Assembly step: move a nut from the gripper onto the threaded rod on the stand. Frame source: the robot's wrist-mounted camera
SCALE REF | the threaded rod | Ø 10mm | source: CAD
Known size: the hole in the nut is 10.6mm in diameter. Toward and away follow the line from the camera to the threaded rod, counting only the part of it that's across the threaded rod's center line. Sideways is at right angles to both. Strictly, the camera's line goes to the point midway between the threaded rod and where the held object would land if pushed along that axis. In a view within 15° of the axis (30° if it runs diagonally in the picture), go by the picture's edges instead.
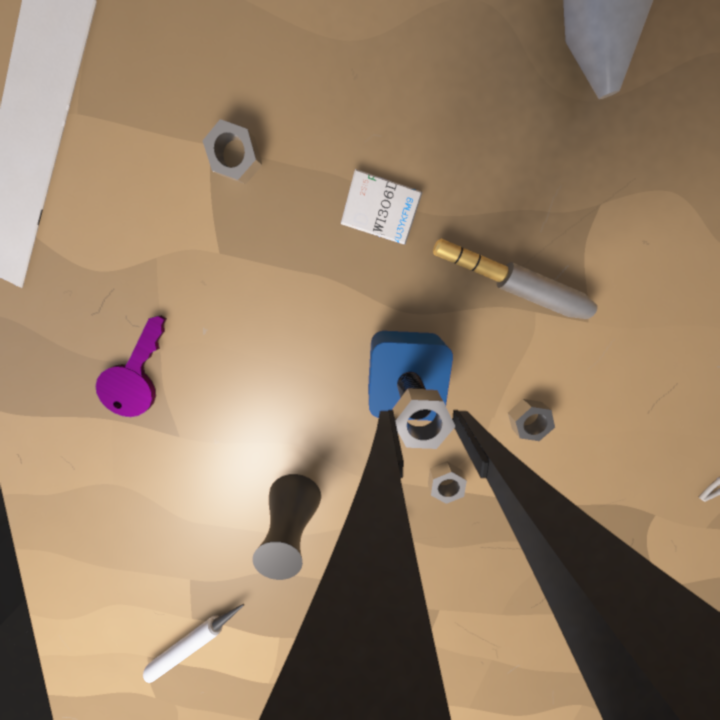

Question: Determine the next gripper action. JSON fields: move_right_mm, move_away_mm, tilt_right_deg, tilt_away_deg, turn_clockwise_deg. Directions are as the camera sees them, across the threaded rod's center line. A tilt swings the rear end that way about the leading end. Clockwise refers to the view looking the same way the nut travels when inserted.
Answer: {"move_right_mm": -0.1, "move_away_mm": 0.2, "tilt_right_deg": 0, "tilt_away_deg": 0, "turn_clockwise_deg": 0}
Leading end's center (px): (419, 411)
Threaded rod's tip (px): (418, 407)
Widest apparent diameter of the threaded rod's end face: 29 px
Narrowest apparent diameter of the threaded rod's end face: 26 px
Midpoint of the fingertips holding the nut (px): (422, 416)
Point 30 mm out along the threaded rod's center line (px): (437, 463)
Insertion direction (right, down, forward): [0.00, -0.32, 0.95]
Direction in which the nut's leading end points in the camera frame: [0.01, -0.32, 0.95]
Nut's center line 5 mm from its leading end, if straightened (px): (422, 419)
